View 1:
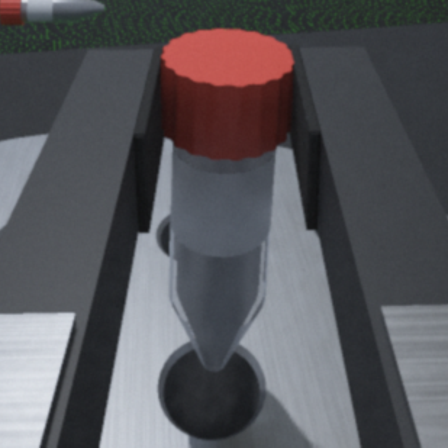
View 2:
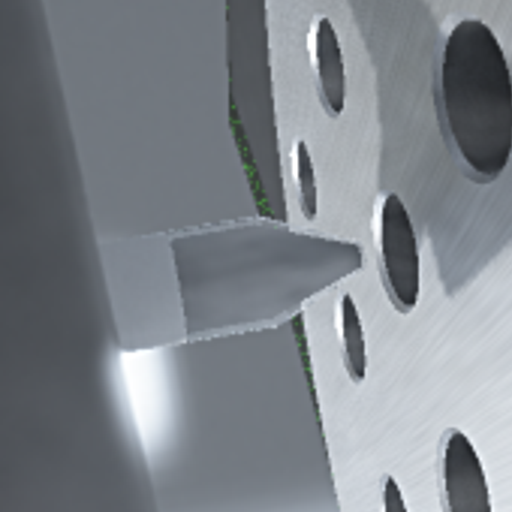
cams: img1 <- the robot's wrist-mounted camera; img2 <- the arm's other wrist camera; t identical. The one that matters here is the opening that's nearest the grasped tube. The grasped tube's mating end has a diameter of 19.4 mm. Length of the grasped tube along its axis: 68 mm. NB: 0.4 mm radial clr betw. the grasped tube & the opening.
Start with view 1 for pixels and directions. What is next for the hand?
It's lined up and straight, so guide it straight in.
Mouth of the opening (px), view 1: x=212, y=384
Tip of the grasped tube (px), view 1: x=213, y=360
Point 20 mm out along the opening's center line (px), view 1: x=215, y=304
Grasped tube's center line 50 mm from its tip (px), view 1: x=224, y=143
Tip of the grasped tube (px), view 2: x=362, y=255
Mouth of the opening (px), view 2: x=394, y=251
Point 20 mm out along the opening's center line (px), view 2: x=288, y=268
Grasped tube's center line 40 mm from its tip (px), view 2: x=140, y=293
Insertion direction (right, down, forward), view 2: [0.98, -0.18, -0.06]
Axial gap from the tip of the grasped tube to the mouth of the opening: 6.3 mm
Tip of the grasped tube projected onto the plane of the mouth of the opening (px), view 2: x=394, y=250
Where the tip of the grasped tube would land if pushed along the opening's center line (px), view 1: x=212, y=385
